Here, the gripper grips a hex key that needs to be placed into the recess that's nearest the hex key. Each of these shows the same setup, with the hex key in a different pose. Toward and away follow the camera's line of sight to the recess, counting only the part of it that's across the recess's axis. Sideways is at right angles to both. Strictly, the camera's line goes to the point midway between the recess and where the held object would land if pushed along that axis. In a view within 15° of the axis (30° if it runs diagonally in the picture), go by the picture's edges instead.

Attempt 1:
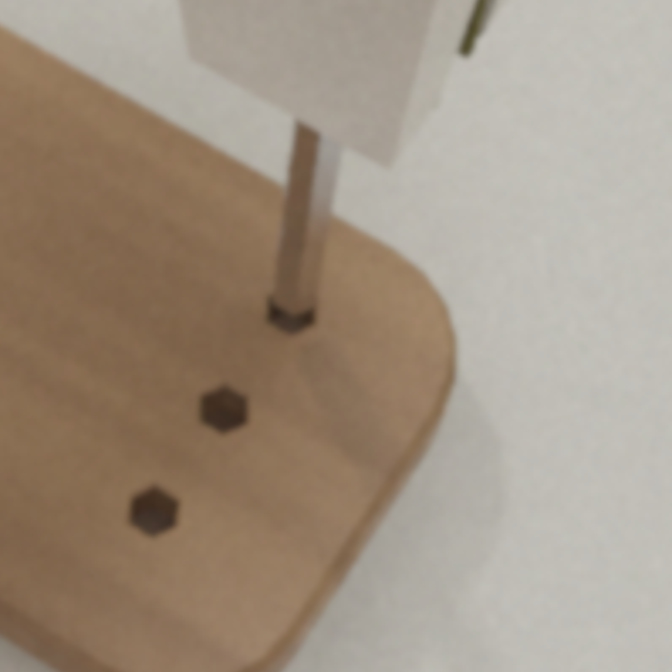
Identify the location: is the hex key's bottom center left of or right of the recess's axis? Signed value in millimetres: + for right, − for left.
0

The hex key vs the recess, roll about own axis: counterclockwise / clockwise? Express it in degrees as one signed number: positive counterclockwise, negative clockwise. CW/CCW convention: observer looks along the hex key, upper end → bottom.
0

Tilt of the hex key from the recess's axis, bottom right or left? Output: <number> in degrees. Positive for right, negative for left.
0
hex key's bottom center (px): (294, 294)
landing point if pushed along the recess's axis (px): (292, 310)

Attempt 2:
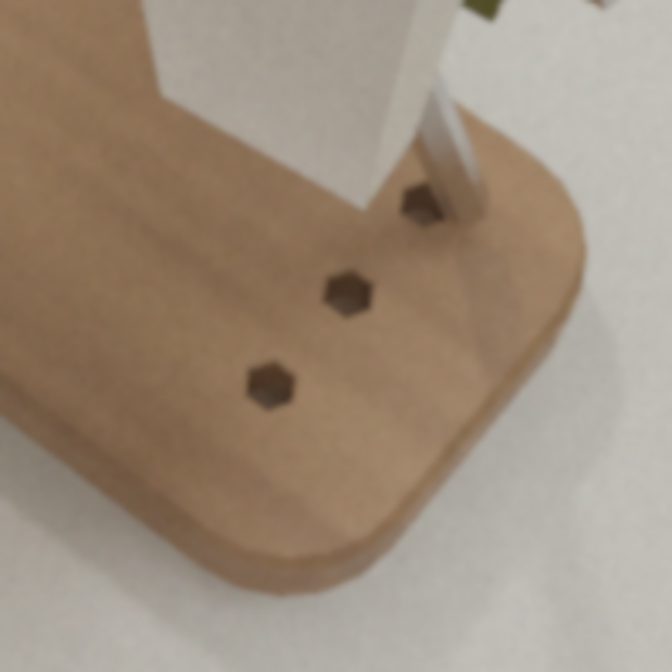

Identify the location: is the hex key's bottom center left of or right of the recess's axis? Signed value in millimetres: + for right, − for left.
3

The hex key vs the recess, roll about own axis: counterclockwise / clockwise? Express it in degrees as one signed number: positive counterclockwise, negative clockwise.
-2

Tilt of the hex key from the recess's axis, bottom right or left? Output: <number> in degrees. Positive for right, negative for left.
14
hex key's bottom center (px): (467, 205)
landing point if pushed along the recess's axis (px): (463, 219)

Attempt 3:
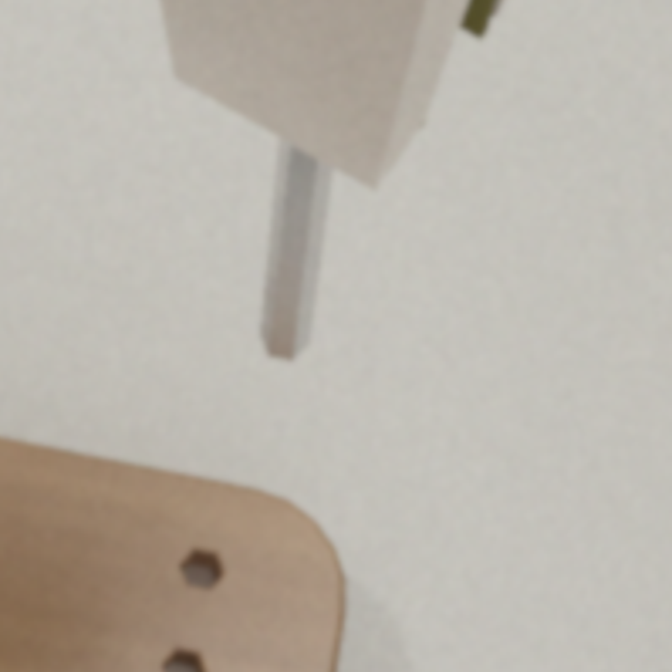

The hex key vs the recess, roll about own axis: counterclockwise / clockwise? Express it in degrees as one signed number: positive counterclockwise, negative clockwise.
-3

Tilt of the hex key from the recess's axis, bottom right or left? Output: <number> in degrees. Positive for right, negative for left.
6
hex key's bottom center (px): (284, 341)
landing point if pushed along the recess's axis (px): (208, 544)

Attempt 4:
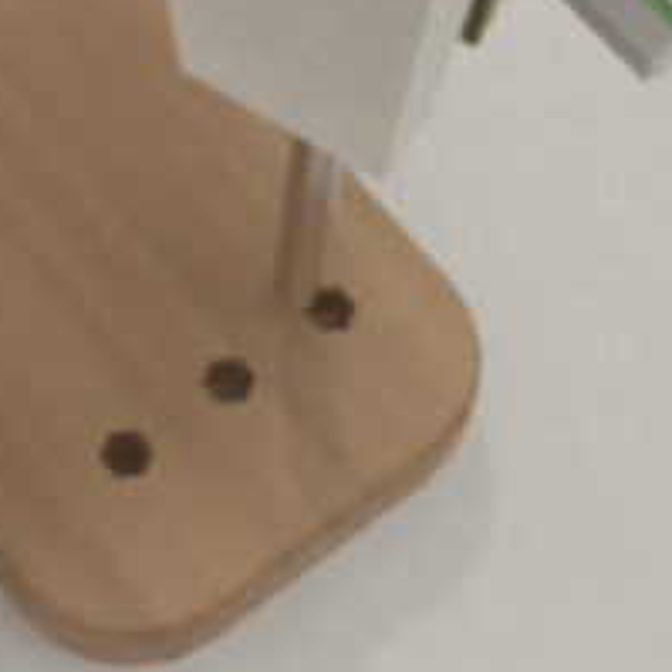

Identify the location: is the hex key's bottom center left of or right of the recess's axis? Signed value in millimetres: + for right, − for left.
-3

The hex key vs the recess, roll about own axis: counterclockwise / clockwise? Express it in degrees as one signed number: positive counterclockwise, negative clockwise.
2

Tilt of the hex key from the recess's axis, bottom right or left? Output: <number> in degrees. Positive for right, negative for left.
0
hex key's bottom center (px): (295, 289)
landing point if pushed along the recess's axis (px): (293, 303)

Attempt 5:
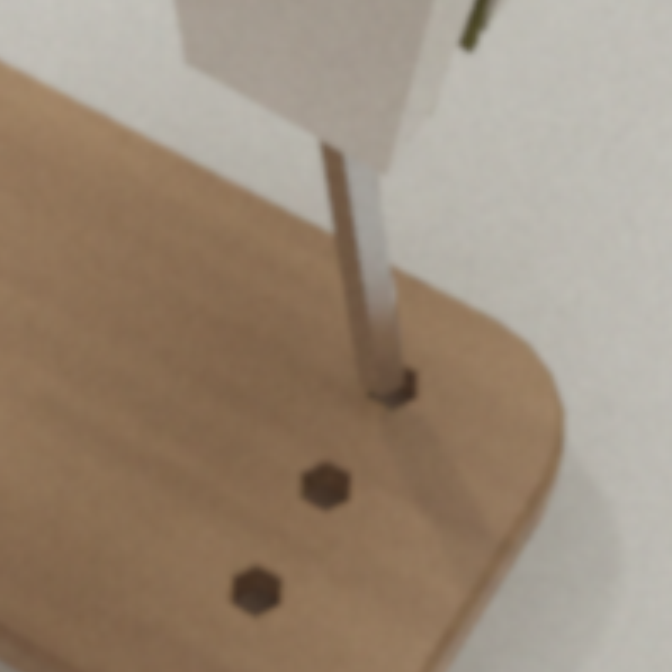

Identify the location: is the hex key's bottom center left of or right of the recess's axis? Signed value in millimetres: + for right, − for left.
-1

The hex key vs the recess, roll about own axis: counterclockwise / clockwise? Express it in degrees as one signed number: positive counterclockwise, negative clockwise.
0

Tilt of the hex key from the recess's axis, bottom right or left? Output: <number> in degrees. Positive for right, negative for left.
7
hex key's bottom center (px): (382, 376)
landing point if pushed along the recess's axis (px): (381, 389)

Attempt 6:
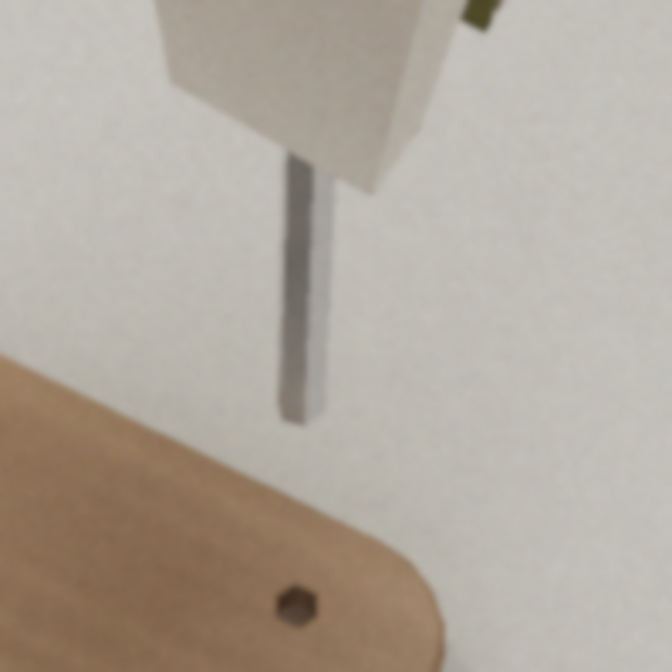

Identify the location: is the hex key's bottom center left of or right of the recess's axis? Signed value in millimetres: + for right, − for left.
0

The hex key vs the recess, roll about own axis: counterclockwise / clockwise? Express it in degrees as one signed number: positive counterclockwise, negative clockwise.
7

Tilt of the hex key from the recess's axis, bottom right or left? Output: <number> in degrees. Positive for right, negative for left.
0
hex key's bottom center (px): (300, 408)
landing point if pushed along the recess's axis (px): (295, 588)
